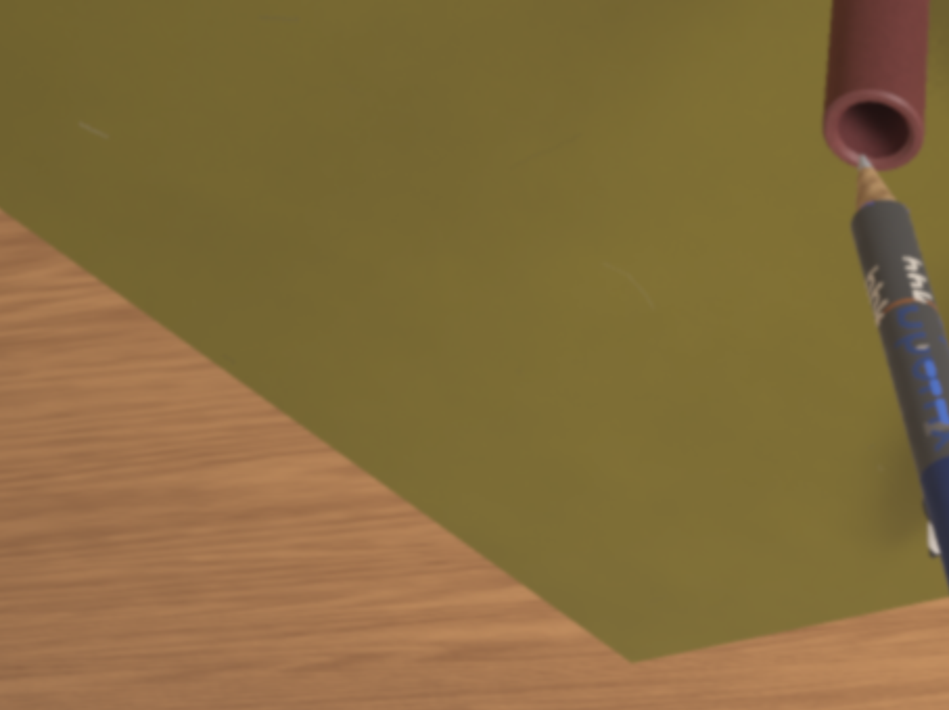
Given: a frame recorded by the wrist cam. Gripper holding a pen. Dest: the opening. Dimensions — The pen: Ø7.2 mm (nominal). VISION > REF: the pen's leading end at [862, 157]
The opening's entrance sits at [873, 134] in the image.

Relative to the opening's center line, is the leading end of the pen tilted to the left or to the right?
left

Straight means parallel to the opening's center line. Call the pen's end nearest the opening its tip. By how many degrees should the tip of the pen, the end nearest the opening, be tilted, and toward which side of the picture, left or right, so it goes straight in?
14° to the right
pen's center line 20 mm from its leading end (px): [897, 282]
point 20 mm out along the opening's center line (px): [865, 260]
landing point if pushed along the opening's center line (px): [863, 134]
